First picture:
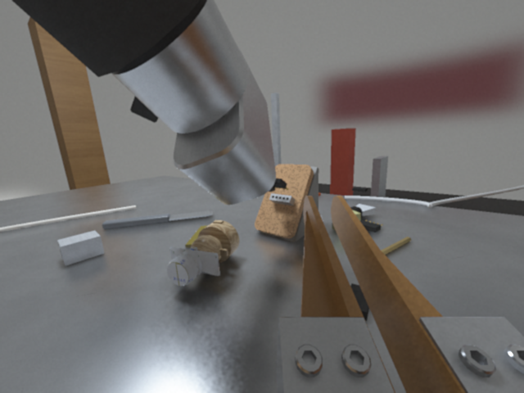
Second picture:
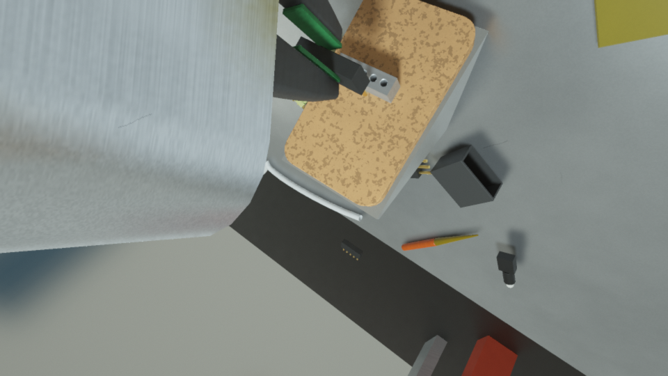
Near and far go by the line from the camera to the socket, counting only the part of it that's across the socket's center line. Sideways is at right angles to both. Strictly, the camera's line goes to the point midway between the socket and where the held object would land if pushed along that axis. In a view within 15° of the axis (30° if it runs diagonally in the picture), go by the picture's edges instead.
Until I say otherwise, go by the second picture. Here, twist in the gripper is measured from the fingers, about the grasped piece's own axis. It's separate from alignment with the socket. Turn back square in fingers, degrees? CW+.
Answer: -29.2°

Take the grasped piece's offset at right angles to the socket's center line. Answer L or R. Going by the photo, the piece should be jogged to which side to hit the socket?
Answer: R

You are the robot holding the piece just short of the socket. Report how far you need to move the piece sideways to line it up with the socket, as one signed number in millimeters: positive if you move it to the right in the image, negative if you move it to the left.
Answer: +5.9 mm

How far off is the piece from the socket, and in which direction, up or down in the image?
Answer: 6.5 mm down
